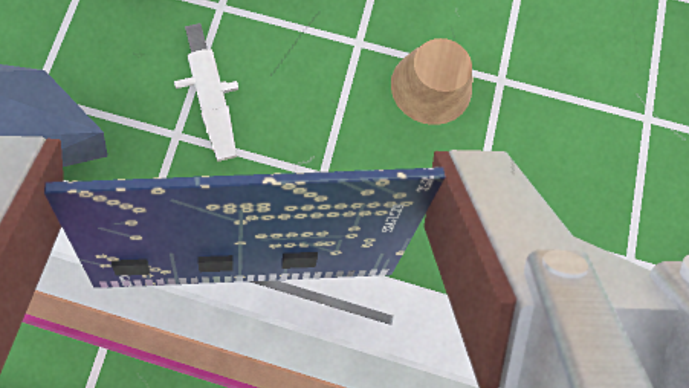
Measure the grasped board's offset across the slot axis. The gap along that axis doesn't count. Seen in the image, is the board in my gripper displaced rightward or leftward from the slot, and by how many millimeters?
Leftward, 2.1 mm
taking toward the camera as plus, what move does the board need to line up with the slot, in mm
-2.5 mm
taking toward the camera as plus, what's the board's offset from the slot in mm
+2.5 mm
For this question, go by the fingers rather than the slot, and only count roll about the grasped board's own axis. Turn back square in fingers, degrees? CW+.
+4°
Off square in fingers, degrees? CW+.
-4°
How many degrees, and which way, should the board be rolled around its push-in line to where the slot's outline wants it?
20° clockwise.
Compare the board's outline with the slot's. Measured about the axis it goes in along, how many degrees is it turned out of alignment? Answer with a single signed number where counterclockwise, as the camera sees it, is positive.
+20 degrees
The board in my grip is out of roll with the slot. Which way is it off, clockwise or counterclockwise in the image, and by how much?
Counterclockwise, by 20°.
